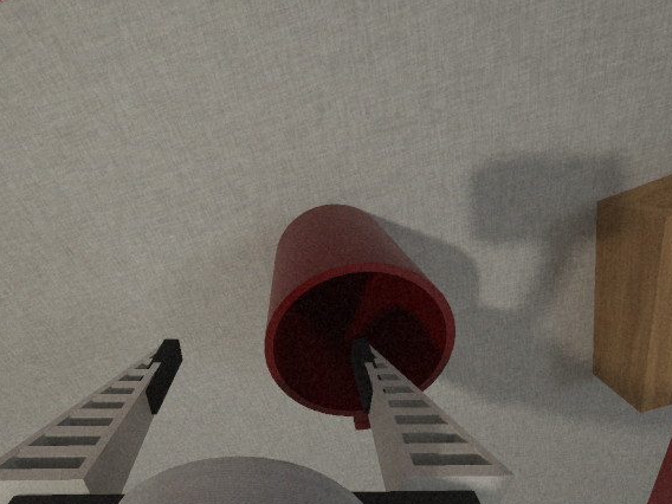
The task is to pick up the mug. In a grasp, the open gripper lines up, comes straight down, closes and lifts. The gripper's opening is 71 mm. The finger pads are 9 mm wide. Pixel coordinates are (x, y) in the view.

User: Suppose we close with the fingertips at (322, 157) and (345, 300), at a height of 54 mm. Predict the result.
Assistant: It's held firmly, and lifts cleanly.
